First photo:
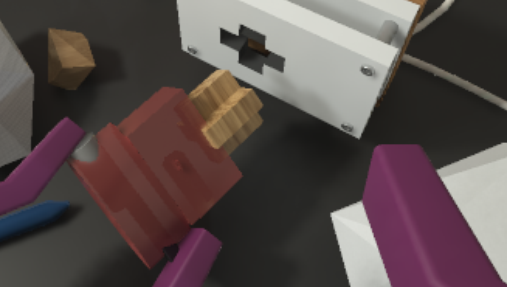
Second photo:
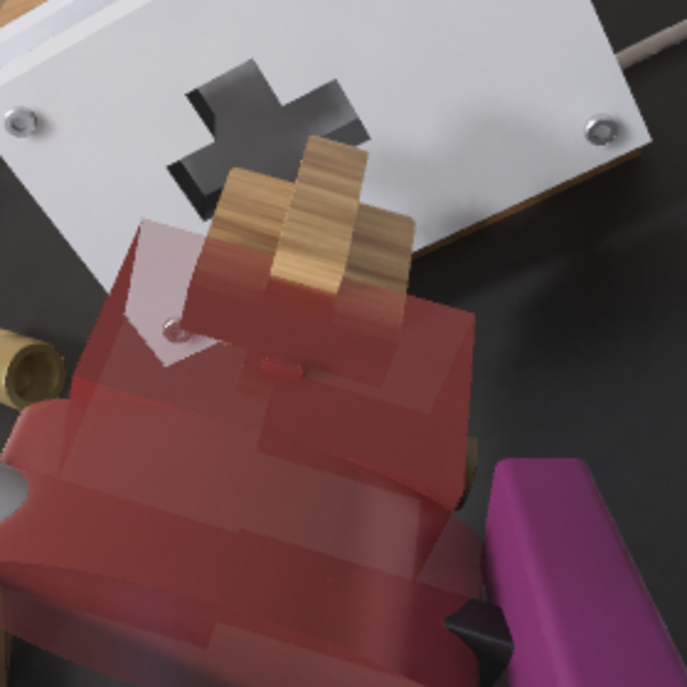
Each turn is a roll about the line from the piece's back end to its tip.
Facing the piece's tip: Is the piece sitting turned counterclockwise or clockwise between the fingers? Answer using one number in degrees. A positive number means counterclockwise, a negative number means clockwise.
11
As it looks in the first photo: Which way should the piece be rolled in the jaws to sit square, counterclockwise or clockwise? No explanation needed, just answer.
Counterclockwise
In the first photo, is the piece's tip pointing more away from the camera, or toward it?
Away
